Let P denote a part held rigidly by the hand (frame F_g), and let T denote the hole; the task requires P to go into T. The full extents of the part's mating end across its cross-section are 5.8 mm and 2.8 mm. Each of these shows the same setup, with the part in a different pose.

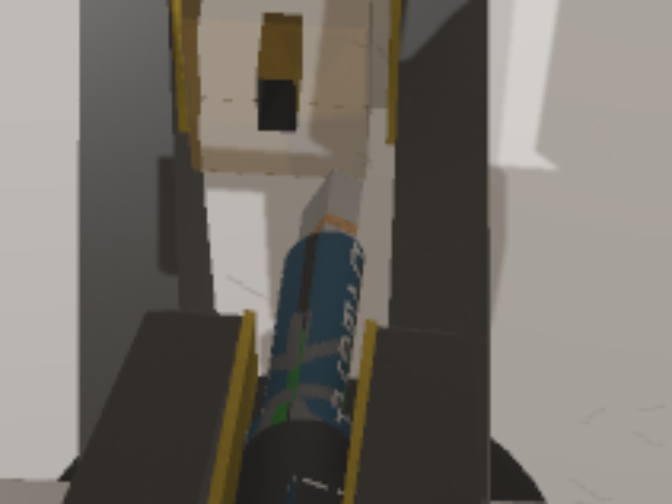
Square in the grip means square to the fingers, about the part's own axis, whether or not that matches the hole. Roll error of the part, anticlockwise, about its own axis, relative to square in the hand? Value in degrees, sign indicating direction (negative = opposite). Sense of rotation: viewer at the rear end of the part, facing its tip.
-26
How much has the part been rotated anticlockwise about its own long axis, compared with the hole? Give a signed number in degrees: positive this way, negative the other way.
-26
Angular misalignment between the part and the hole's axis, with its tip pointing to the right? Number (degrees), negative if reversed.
2
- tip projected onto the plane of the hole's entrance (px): [339, 106]

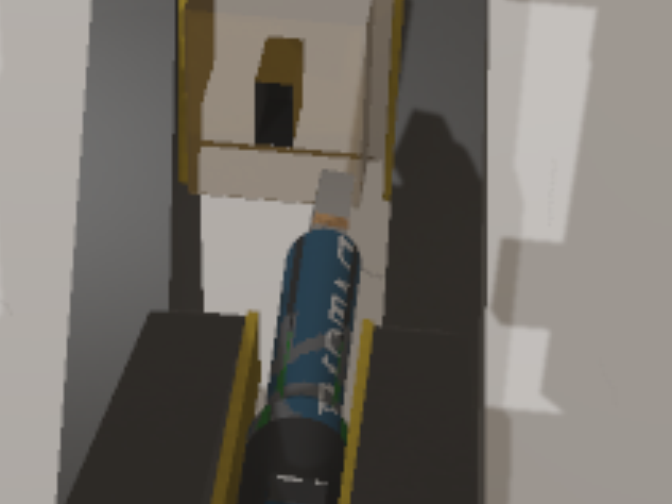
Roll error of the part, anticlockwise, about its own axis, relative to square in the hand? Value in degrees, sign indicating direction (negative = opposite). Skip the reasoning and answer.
-9
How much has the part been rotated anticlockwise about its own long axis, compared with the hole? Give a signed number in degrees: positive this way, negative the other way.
-9
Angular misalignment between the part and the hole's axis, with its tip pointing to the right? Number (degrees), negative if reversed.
-2
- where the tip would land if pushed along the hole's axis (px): [346, 121]

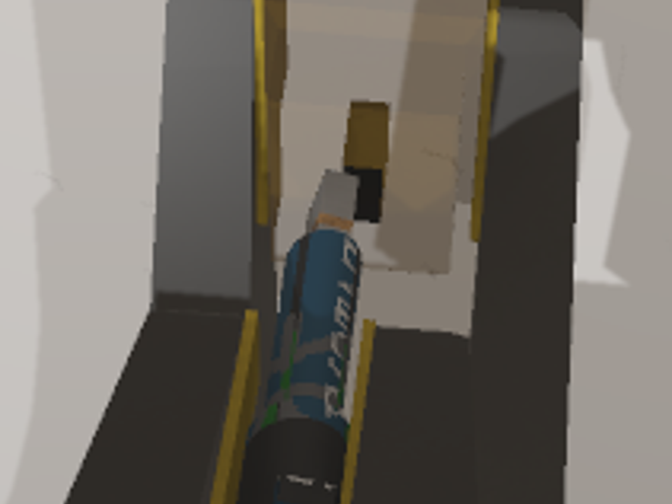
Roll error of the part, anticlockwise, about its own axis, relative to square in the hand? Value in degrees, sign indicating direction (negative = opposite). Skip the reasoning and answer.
-16
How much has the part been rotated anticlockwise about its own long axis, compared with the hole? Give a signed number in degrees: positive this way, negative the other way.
-16
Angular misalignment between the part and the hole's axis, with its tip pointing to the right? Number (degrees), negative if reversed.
0
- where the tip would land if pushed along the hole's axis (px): [333, 193]

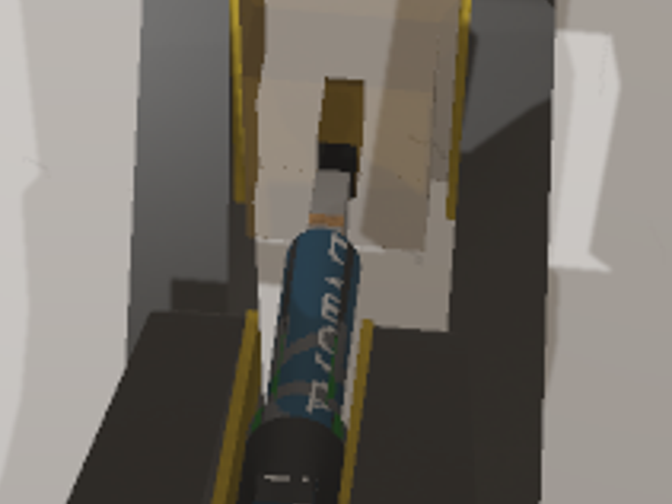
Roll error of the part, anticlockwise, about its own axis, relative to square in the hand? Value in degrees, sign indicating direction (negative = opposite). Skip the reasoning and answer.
0
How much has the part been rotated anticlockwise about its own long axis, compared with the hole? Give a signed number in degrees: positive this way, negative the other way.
0
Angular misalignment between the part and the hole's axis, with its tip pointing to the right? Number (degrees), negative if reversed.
0
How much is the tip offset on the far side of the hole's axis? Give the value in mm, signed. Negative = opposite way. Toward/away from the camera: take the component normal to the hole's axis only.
0.0
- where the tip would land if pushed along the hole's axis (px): [336, 171]

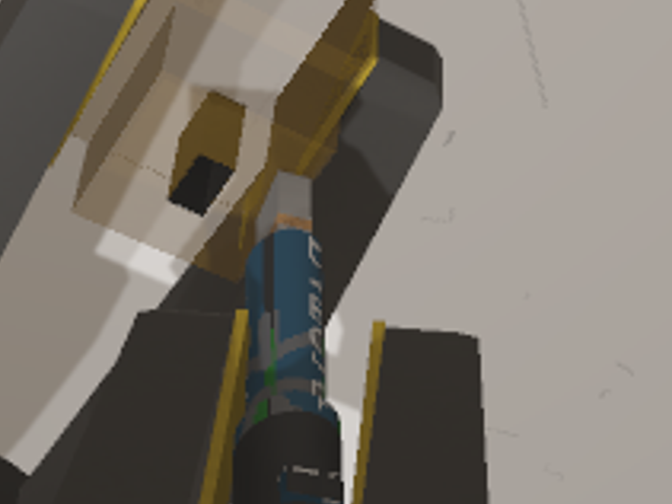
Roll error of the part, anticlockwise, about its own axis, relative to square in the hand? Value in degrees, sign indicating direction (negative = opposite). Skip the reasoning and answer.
-18
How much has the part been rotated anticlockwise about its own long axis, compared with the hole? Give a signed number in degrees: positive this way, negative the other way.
9
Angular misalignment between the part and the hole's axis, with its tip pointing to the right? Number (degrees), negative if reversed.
-6
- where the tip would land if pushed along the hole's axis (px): [283, 194]

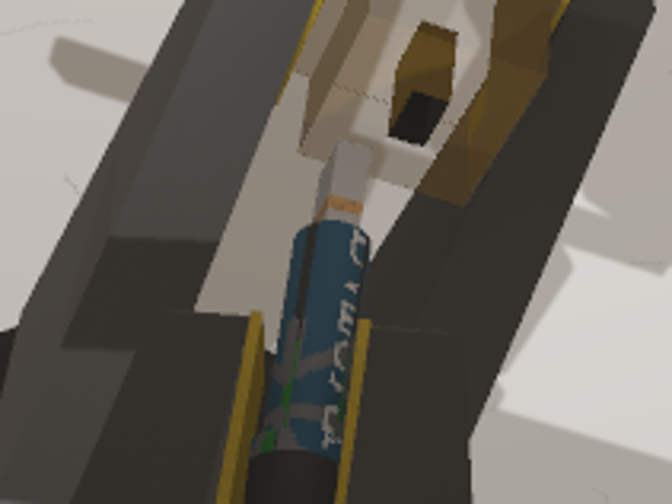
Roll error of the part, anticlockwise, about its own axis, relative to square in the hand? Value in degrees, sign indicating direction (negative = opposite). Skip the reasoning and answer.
-16
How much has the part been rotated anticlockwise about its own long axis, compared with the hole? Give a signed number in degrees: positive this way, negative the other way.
2
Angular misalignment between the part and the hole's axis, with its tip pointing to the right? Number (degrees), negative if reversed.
1
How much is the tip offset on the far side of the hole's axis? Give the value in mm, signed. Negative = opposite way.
-1.4
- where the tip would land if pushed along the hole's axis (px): [354, 98]

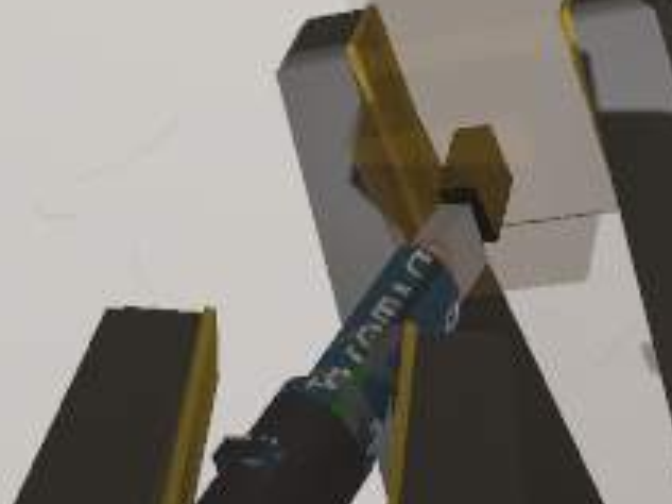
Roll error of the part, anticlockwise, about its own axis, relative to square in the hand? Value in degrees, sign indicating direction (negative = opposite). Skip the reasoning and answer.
21
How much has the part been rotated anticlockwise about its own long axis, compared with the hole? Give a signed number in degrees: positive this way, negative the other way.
0
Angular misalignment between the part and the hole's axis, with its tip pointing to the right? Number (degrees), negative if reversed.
14
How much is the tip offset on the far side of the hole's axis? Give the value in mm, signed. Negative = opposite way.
-0.2
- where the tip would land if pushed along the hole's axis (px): [469, 215]
